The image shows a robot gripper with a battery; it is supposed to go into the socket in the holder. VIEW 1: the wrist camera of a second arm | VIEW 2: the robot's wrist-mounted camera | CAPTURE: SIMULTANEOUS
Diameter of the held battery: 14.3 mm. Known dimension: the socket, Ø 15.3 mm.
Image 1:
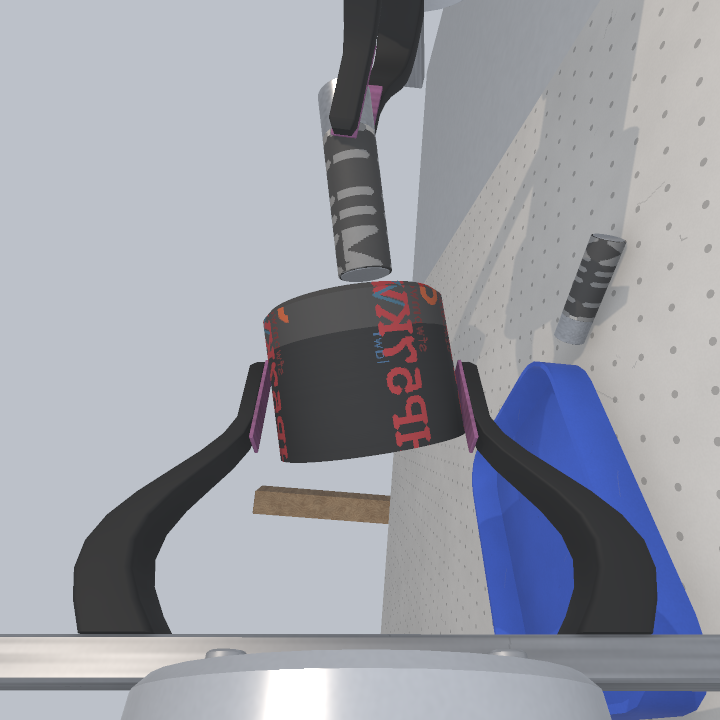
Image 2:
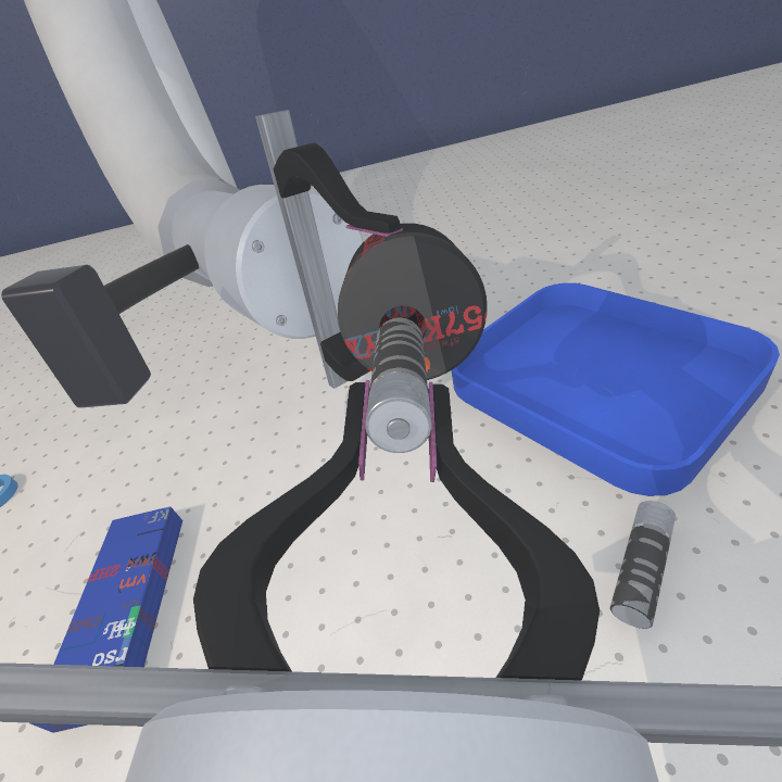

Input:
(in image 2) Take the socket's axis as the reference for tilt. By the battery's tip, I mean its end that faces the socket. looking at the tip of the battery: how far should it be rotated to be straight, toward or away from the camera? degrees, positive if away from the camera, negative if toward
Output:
+2°

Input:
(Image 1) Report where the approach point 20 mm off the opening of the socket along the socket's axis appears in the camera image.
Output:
(354, 230)

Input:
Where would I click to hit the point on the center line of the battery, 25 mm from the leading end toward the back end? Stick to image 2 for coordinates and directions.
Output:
(399, 375)

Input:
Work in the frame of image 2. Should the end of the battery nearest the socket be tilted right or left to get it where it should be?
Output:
left

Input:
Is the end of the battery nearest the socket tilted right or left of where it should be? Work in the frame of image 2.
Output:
right

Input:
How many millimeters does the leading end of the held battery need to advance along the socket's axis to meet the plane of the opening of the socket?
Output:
6.8 mm

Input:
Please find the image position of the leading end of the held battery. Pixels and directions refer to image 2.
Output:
(399, 339)

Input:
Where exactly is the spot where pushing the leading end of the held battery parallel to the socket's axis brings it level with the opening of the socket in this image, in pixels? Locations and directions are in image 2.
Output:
(398, 332)

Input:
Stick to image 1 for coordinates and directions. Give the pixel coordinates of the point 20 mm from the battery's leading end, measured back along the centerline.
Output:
(356, 202)

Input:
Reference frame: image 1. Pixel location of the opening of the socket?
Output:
(365, 302)

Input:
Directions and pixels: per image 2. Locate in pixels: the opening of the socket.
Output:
(402, 328)

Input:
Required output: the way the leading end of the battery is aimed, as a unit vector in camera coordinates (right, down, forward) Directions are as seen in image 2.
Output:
[0.02, -0.48, 0.88]

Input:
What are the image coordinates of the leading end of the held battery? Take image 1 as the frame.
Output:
(365, 275)

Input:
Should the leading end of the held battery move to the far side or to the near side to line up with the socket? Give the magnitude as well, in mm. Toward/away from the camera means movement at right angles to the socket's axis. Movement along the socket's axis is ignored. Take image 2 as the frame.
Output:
Near side, 1.0 mm

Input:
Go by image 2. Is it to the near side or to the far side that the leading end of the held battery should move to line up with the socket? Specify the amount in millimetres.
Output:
Near side, 1.0 mm

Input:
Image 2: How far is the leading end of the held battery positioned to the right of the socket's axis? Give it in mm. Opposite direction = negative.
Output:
-1.4

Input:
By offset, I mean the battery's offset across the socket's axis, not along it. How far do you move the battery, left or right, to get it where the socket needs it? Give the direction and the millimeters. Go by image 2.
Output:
1.4 mm right

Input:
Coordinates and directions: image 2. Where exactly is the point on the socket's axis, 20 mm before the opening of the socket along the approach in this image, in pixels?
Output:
(405, 351)

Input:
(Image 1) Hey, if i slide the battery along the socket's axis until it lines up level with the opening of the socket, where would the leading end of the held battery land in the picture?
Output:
(369, 300)

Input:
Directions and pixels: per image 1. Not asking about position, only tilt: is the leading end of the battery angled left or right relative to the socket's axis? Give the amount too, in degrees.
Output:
Left, 2°

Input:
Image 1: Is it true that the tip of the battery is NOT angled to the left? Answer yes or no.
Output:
no

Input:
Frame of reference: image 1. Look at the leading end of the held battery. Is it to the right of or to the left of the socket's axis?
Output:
Right

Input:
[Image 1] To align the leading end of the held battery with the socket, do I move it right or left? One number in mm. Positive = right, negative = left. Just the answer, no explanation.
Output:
-1.0
